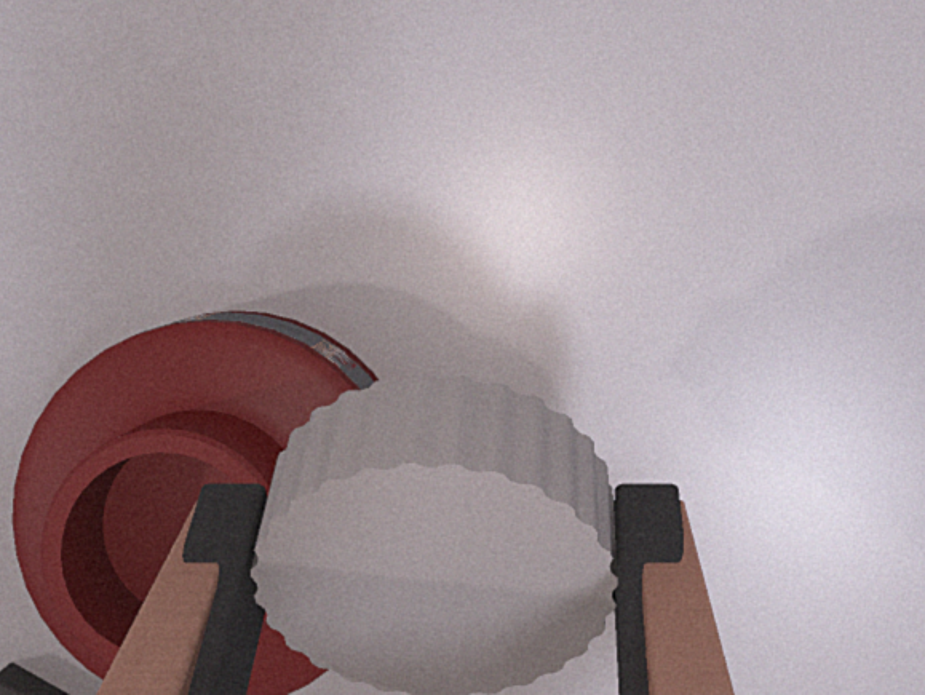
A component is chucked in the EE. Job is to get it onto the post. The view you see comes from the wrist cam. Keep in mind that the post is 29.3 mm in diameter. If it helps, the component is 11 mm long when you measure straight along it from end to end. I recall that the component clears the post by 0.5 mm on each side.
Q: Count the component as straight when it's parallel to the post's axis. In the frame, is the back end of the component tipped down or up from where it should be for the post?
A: down
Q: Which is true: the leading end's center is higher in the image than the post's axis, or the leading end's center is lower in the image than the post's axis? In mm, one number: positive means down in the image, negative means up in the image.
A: -10.8
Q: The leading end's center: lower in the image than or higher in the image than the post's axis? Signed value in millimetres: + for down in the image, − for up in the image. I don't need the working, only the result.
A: -10.8
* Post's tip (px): x=163, y=555
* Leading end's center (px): x=444, y=499
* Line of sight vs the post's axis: 25 degrees
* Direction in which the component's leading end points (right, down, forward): [0.00, -0.58, 0.82]
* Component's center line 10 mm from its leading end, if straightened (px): x=432, y=526
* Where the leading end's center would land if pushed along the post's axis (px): x=459, y=463
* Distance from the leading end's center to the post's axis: 36.1 mm
